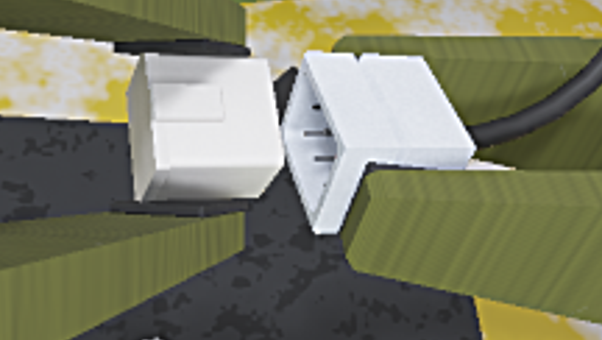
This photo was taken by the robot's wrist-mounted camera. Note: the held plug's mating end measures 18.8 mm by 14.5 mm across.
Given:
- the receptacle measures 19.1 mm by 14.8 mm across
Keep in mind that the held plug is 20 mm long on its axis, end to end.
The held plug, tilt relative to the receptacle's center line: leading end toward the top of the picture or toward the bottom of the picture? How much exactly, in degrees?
up, 0.3°

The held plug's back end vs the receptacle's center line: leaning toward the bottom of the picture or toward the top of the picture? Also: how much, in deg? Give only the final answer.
down, 0.3°

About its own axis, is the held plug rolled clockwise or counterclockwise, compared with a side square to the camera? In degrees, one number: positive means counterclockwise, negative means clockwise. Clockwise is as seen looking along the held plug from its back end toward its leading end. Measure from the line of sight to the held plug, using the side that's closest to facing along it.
26.8

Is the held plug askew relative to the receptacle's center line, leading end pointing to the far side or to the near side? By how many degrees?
far side, 0.3°

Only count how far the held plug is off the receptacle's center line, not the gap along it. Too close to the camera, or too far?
Too far.

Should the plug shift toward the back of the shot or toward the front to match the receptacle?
Toward the front

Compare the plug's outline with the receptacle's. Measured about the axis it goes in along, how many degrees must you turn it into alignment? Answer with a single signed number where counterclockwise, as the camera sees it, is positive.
+21.2 degrees

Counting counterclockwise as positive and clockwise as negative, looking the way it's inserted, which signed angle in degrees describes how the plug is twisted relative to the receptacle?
-21.2°

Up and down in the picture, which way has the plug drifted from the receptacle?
Up

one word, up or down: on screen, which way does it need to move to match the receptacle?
down

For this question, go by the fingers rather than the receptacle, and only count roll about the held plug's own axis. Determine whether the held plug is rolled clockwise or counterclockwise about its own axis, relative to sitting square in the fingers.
counterclockwise
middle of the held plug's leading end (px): (262, 128)
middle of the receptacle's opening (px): (308, 140)
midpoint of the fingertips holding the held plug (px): (205, 128)
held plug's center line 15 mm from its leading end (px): (170, 128)
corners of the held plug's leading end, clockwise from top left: (268, 54), (286, 163), (257, 200), (241, 98)
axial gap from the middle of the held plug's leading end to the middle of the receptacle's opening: 7.1 mm
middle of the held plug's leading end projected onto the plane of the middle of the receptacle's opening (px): (304, 128)
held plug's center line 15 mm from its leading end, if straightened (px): (170, 127)
